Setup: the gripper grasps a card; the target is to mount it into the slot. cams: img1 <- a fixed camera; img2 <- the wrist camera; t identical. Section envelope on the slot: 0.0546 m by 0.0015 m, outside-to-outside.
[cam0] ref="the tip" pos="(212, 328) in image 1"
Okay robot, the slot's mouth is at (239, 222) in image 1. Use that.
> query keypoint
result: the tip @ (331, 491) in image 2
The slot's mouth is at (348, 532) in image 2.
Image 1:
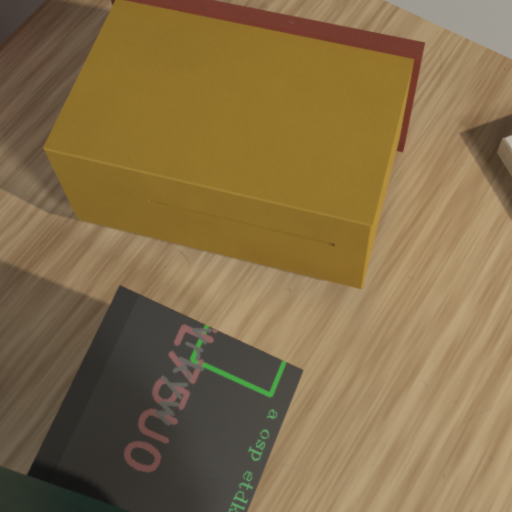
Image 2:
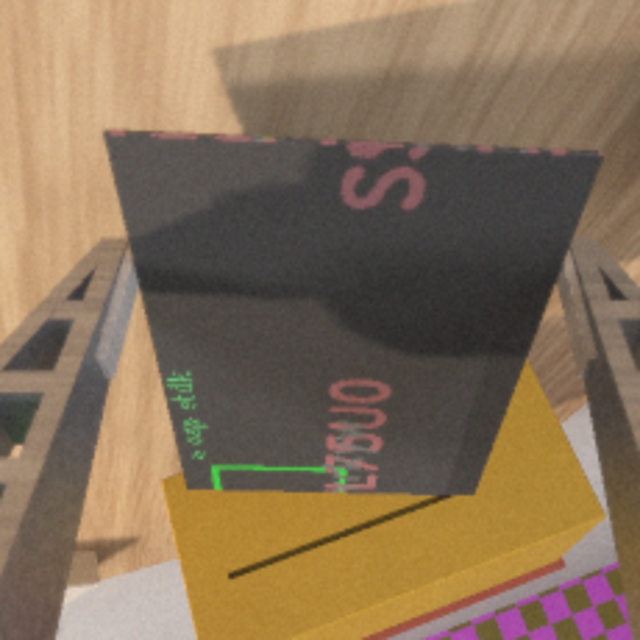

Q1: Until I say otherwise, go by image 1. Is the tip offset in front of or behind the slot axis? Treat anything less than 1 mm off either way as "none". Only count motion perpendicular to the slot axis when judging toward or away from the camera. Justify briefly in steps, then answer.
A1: Tip at (212, 328), slot at (239, 222)
Gap along the axis ≈ 31.0 mm
Pushed straight in, it lands at (246, 227)
Its miss has a component of 2.3 px away from the viewer
Scale that way ≈ 1.52 px/mm
Offset = 2.3 / 1.52 = 1.5 mm
Final answer: behind

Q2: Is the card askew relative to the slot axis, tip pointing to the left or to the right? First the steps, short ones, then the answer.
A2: Tip at (212, 328)
30 mm back along its center line: (164, 437)
If it were straight, that would be at (175, 439)
The difference has a component of 11.4 px to the left
At about 3.99 px/mm, that's 11.4 / 3.99 = 2.9 mm
Its tail end leans asin(2.9 / 30) = 6° that way, so its tip points to the right
Final answer: right

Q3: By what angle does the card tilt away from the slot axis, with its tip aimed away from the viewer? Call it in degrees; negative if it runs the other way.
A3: -10

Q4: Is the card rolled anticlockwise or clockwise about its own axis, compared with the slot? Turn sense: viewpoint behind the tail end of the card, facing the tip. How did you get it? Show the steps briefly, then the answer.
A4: Across its tip, its midline runs from (124, 287) to (298, 367)
Matched to the slot, that would run from (127, 293) to (302, 364)
So it's rolled about 20° clockwise
Final answer: clockwise
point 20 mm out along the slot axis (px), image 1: (218, 286)
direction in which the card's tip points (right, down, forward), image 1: [0.38, -0.87, 0.32]
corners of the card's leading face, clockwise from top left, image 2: (195, 485), (466, 491), (466, 496), (194, 490)
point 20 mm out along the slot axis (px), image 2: (345, 511)
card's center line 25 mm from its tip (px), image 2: (336, 424)
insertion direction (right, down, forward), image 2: [0.01, 0.51, 0.86]
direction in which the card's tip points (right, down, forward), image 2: [-0.06, 0.66, 0.75]
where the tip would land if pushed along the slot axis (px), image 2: (337, 526)
